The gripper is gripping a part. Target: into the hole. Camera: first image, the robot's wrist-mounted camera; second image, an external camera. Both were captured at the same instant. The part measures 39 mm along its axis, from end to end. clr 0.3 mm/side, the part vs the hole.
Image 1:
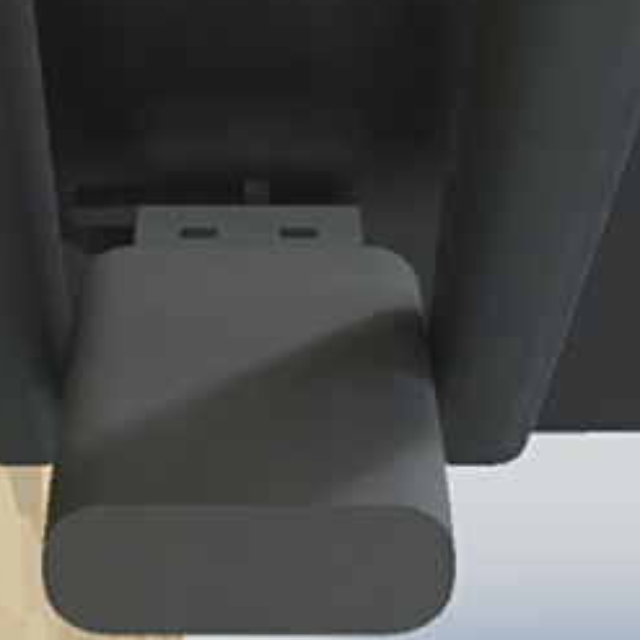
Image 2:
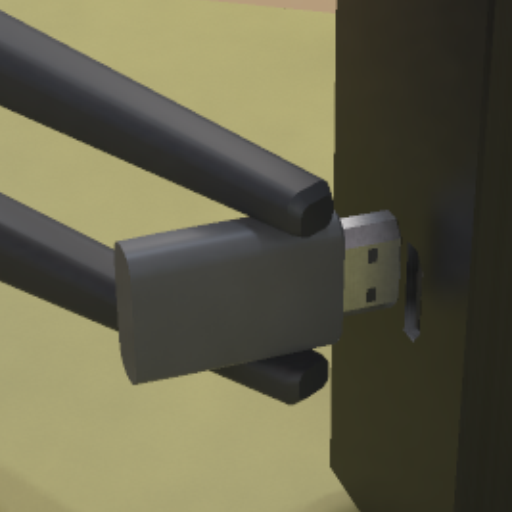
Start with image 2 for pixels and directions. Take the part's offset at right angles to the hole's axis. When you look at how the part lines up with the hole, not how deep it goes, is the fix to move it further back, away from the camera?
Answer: Yes
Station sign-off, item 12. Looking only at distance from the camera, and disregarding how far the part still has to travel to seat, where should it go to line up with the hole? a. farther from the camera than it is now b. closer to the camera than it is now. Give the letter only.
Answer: a
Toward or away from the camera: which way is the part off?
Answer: Toward the camera
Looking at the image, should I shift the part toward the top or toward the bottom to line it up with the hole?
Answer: Shift it toward the bottom of the image.
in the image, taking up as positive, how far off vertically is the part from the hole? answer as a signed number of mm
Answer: +5.1 mm
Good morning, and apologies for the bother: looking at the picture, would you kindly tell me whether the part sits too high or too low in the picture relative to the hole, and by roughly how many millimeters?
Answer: Too high, by 5.1 mm
